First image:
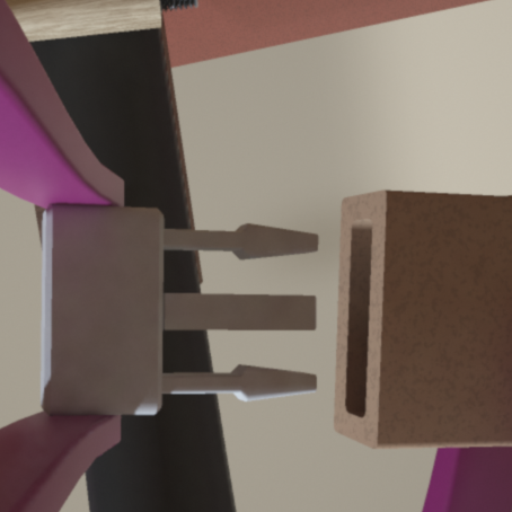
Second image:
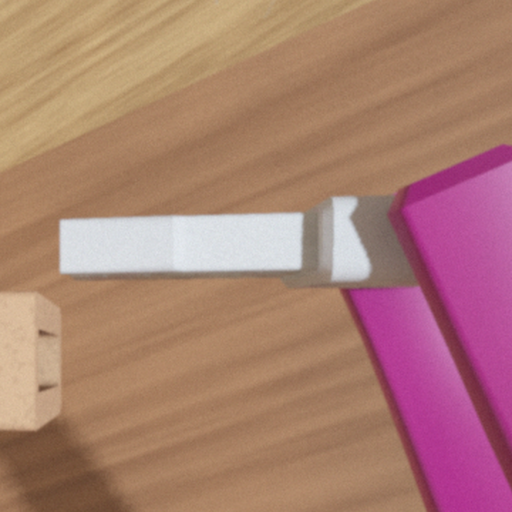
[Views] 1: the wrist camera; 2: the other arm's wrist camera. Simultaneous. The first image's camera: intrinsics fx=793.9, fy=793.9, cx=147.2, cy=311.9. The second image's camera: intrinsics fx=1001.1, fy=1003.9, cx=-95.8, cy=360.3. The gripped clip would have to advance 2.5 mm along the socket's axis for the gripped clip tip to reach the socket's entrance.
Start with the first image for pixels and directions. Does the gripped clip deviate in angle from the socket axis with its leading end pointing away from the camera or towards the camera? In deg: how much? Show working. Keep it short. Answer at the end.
If it were straight, the gripped clip would be seen about 67° from end-on
It's seen about 66° from end-on
Its rear end leans 67 - 66 = 1° towards the camera, so its leading end points away from the camera
=> away, 1 degree
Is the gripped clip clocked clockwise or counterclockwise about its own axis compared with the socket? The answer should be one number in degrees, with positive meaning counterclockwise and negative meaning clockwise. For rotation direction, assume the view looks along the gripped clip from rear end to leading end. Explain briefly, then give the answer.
Across its leading end, its midline runs from (309, 390) to (311, 235)
Matched to the socket, that would run from (307, 390) to (312, 235)
So it's rolled about 3° counterclockwise
=> +3
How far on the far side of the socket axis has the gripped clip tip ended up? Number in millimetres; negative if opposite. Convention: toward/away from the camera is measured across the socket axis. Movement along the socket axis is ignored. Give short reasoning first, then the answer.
The first image: leading end at (310, 312), socket at (358, 318)
The second image: leading end at (68, 253), socket at (49, 360)
Let g be the gap along the axis, d the offset away from the first image's camera, and s the offset downward in the first image
s ≈ -0.8 mm
In the first image it looks 8.7 mm out along the axis: 0.89 g + 0.45 d = 8.7
In the second image it looks -14.5 mm across the axis (down is positive): -1.0 d + 0.05 s = -14.5
Solving: g = 2.5 mm, d = 14.5 mm
=> +14.5
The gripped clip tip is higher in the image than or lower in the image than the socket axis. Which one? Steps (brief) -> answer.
Leading end at (310, 312), socket at (358, 318)
Gap along the axis ≈ 2.5 mm
Pushed straight in, it lands at (322, 313)
Its miss has a component of 4.4 px up in the image
Scale that way ≈ 5.58 px/mm
Offset = 4.4 / 5.58 = 0.8 mm
=> higher
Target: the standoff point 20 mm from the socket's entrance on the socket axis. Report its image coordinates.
(246, 316)
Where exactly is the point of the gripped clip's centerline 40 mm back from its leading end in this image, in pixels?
(98, 310)
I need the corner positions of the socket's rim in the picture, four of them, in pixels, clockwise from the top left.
(351, 220), (372, 217), (365, 419), (344, 411)
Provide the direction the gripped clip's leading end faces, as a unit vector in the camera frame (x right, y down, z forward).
[0.98, 0.01, 0.21]
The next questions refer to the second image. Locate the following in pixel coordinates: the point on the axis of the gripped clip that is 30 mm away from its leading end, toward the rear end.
(305, 248)
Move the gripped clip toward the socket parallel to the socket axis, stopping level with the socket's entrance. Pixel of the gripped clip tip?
(49, 253)
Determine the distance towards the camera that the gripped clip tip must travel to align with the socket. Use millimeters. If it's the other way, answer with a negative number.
+0.8
